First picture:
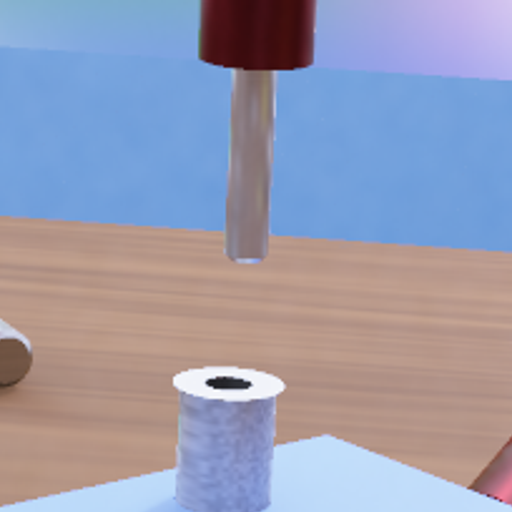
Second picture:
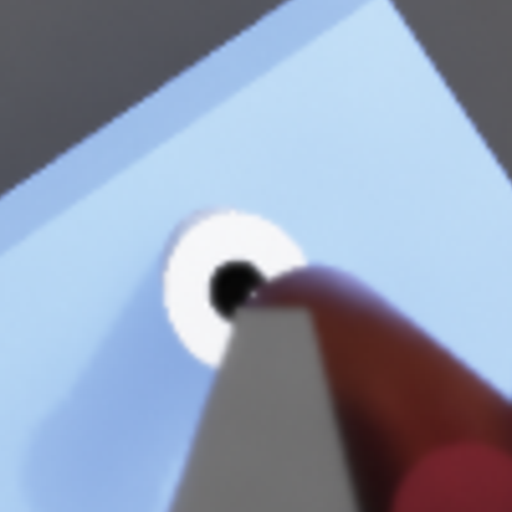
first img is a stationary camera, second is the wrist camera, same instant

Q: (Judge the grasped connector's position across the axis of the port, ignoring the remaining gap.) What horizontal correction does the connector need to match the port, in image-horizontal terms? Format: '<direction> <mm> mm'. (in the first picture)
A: left 1.0 mm
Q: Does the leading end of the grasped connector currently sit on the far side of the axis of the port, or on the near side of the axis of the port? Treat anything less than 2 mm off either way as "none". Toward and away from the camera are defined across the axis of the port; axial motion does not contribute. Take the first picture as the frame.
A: none
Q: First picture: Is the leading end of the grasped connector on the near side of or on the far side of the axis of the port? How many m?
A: far side, 0.0005 m
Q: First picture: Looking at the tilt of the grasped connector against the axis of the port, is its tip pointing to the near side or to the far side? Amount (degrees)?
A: 0.0°
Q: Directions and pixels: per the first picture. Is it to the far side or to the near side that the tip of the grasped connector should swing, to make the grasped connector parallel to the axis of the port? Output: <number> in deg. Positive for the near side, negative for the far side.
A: 0.0
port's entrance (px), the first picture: (228, 384)
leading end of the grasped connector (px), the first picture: (245, 259)
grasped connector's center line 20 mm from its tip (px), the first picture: (256, 36)
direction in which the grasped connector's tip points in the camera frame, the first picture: [-0.05, 0.92, 0.40]
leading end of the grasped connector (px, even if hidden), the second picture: (275, 311)
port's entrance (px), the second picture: (238, 291)
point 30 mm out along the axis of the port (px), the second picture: (301, 367)
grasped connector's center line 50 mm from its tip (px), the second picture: (430, 485)
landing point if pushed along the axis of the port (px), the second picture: (253, 286)
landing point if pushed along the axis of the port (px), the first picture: (239, 382)
